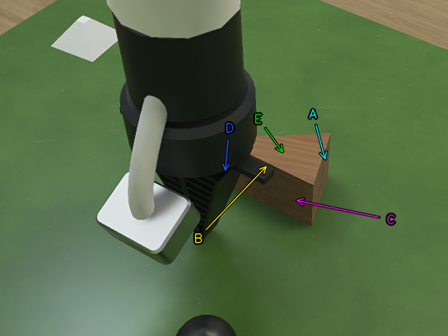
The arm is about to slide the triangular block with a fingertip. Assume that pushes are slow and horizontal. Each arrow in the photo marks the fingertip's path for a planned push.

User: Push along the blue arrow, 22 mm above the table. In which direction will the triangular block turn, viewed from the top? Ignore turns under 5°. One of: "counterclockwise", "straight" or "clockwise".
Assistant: counterclockwise
